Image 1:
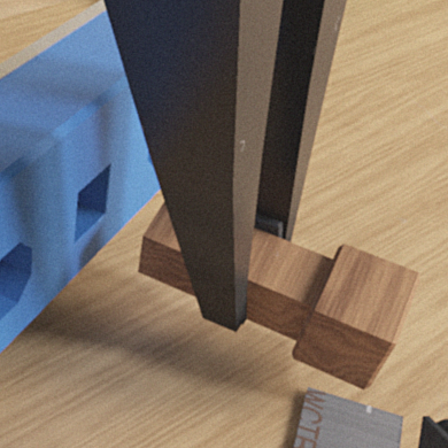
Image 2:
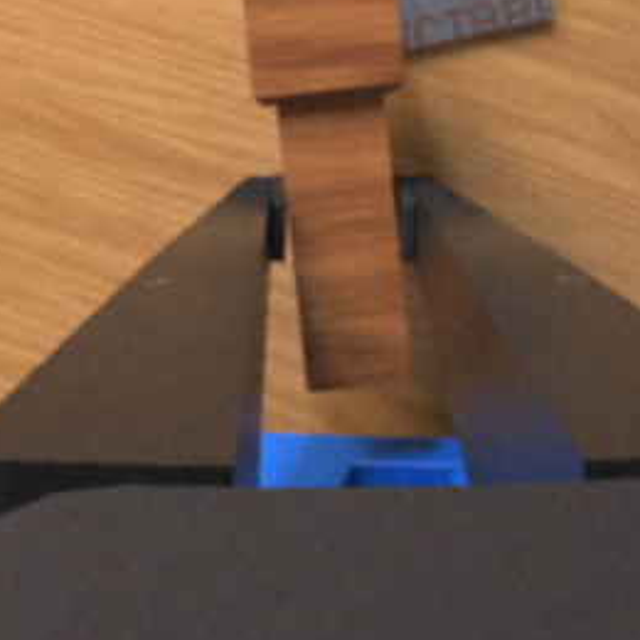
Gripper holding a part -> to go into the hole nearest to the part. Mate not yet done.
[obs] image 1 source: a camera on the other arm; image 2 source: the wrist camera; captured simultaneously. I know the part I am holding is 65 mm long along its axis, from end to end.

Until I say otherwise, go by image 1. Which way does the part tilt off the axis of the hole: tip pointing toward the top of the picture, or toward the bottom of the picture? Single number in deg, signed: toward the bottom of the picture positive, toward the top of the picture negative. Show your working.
Tip at (153, 233)
50 mm back along its center line: (335, 309)
If it were straight, that would be at (335, 306)
The difference has a component of 3.0 px toward the bottom of the picture
At about 4.04 px/mm, that's 3.0 / 4.04 = 0.7 mm
Its rear end leans asin(0.7 / 50) = 1° that way, so its tip points toward the top of the picture
=> -1

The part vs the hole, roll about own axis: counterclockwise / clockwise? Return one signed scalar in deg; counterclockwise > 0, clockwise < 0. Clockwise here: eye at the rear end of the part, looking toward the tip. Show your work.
Across its tip, its midline runs from (140, 254) to (165, 213)
Matched to the hole, that would run from (141, 249) to (164, 218)
So it's rolled about 14° counterclockwise
=> 14

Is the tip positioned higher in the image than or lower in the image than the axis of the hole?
Lower

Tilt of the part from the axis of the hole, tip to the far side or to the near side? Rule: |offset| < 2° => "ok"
Near side

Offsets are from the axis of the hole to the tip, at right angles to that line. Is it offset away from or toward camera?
Away

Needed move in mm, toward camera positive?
10.2 mm
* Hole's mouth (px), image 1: (92, 204)
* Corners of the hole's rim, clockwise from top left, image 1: (78, 193), (110, 163), (105, 214), (74, 244)
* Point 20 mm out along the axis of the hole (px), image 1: (159, 230)
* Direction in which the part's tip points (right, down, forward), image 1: [-0.86, -0.38, 0.34]
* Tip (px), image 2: (357, 376)
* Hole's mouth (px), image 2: (396, 484)
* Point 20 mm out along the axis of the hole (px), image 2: (392, 363)
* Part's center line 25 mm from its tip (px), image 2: (341, 222)
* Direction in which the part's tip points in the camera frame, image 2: [0.11, 0.99, 0.06]
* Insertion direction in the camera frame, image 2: [0.05, 0.99, 0.15]
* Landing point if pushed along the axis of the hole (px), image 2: (360, 464)
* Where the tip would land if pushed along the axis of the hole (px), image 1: (103, 213)
